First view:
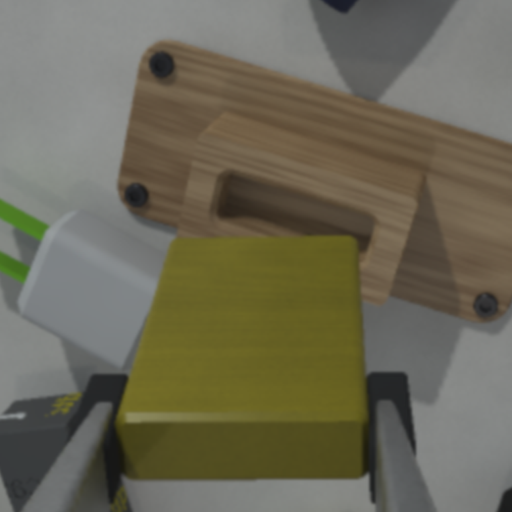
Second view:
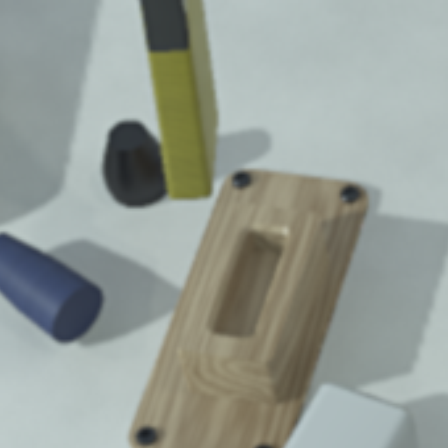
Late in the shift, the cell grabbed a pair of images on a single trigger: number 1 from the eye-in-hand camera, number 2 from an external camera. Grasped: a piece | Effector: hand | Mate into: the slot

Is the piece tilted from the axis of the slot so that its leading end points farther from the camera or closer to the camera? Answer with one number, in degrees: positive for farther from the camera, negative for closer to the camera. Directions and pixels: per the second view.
-9

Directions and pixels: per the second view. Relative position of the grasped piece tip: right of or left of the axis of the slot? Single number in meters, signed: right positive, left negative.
-0.0062

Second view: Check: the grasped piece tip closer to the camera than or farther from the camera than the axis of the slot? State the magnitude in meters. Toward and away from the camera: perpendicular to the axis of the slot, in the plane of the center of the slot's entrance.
0.0055 m farther

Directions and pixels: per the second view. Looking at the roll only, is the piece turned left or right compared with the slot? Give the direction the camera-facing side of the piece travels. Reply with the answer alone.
right

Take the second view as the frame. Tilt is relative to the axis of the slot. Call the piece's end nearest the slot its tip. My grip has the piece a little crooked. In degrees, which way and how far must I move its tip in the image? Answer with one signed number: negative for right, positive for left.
-4°

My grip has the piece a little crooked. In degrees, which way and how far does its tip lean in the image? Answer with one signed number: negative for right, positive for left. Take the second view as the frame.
4°
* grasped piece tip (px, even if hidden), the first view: (264, 262)
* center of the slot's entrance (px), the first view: (293, 221)
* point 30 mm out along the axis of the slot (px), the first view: (263, 267)
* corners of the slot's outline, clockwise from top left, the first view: (223, 173), (376, 220), (361, 268), (212, 221)
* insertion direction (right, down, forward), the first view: [0.21, -0.46, 0.86]
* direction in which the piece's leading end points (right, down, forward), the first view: [0.03, -0.50, 0.86]
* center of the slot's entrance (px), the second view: (249, 279)
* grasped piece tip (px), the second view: (194, 157)
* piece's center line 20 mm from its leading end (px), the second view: (185, 95)
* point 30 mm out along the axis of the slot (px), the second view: (232, 208)
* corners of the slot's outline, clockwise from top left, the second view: (247, 225), (288, 231), (251, 335), (209, 329)
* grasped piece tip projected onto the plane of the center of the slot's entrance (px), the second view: (222, 269)
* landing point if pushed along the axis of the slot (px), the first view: (311, 189)
